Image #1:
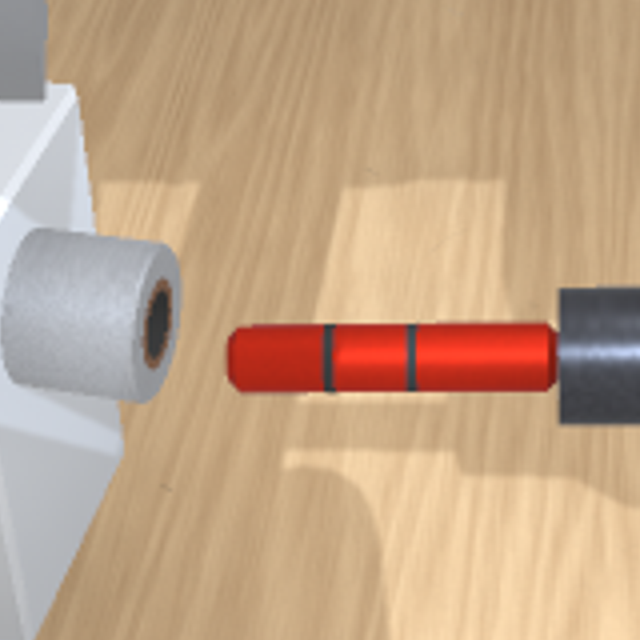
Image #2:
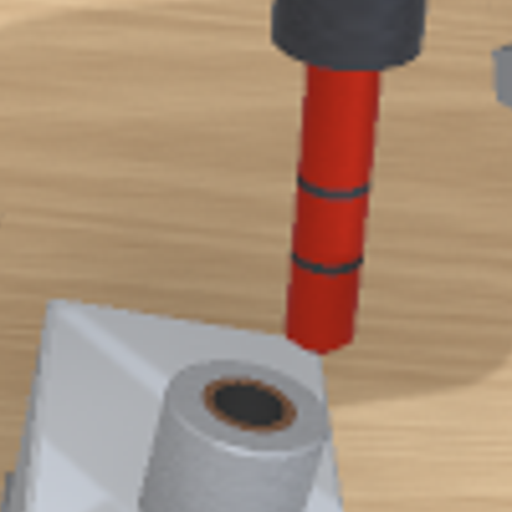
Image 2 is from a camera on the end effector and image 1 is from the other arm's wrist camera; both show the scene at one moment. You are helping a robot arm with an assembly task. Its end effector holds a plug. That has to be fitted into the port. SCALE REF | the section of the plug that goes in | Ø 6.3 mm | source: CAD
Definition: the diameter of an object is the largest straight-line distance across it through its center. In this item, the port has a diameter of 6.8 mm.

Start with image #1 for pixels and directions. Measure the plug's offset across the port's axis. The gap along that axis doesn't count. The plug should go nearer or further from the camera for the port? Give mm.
Further, 3.9 mm.

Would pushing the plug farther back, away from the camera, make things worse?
No

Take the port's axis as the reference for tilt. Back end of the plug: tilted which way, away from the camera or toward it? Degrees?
Away from the camera, 5°

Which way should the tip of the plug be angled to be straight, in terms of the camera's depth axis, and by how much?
Away from the camera, 5°

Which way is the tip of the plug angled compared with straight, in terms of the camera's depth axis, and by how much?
Toward the camera, 5°

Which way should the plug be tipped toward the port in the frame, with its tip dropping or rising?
rising

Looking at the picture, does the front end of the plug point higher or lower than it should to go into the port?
lower

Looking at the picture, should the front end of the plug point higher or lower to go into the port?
higher

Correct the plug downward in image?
No

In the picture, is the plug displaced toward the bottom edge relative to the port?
Yes
